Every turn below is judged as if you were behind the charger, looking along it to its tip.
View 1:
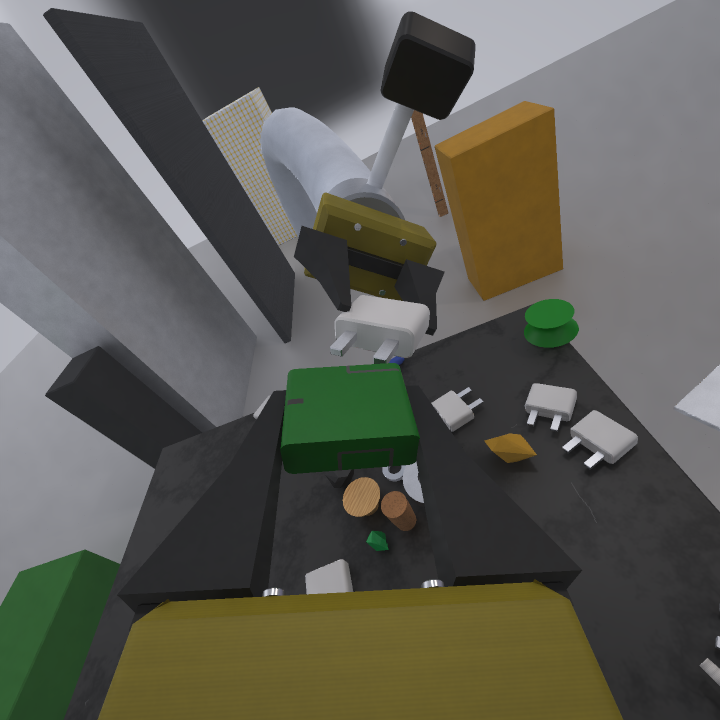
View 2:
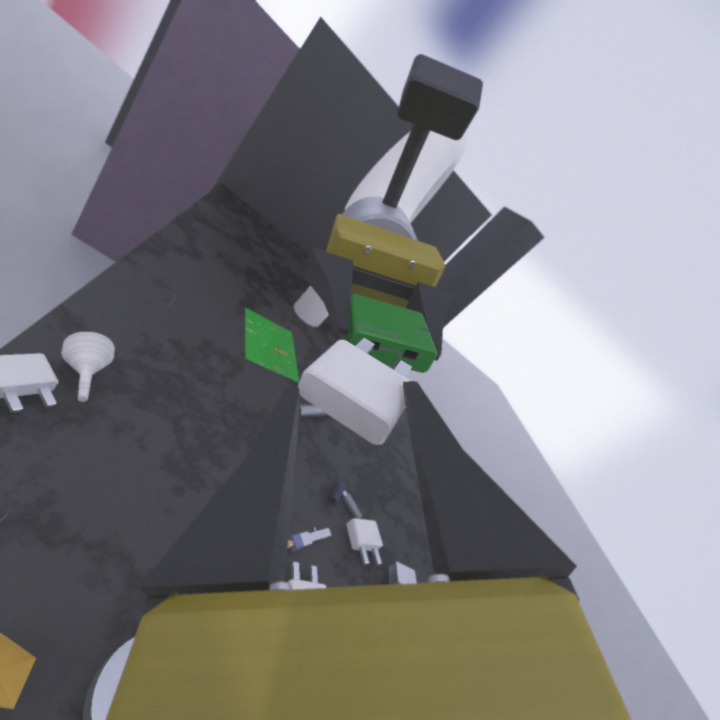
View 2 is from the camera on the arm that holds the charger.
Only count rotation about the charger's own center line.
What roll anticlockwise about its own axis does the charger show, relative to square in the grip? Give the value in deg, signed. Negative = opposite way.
-23
